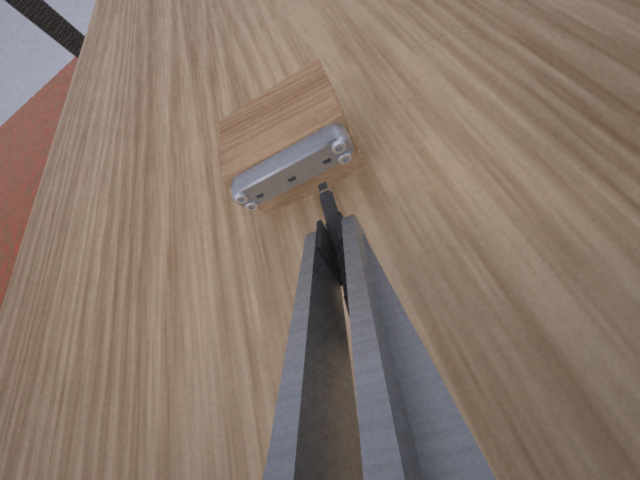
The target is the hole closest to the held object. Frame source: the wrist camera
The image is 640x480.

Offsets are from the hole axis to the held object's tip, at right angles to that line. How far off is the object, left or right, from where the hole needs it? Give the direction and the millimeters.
5 mm left

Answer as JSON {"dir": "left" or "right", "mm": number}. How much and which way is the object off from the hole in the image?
{"dir": "left", "mm": 5}

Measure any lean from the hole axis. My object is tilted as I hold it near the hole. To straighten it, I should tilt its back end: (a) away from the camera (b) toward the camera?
a
